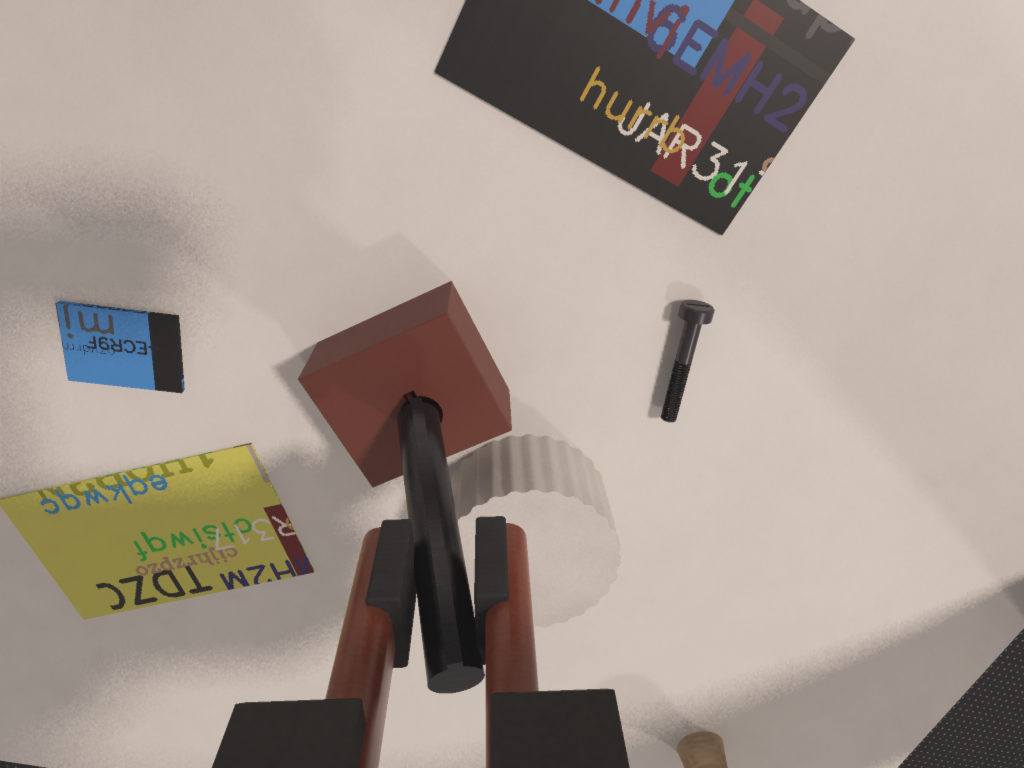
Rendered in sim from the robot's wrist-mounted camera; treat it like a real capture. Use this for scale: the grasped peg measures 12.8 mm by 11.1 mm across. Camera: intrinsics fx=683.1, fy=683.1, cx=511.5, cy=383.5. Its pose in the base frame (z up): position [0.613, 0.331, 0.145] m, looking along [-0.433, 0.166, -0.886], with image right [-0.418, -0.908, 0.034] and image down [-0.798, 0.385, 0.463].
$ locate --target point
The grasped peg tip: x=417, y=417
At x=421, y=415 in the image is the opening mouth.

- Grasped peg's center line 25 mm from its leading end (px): x=428, y=492
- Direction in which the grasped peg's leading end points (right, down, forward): [-0.20, -0.68, 0.71]
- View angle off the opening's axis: 31°
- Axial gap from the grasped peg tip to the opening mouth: 1.9 mm
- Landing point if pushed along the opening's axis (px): x=418, y=413

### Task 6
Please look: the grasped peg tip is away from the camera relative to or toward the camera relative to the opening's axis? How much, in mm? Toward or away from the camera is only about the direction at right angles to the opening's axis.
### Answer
0.2 mm toward

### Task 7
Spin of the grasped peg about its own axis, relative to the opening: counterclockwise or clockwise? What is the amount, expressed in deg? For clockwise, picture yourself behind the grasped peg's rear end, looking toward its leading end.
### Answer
24° clockwise

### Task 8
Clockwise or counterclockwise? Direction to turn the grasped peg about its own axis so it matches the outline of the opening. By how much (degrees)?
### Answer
24° counterclockwise

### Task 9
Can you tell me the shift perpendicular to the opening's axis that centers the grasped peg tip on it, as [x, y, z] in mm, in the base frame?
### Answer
[-0.7, -0.5, 0.0]

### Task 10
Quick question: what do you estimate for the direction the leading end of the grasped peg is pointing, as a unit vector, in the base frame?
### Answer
[0.32, 0.04, -0.95]

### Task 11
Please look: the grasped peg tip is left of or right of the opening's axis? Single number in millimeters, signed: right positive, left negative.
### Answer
-0.8

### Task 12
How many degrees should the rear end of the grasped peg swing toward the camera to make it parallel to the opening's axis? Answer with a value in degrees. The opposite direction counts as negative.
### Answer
14

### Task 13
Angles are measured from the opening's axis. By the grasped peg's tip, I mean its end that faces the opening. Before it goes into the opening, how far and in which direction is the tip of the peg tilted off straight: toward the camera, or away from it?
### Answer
14° toward the camera

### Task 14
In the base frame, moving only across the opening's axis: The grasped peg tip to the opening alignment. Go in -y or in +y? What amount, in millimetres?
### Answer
0.5 mm -y

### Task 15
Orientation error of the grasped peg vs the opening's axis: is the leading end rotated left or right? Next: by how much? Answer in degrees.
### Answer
13° left
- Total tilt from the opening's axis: 19°
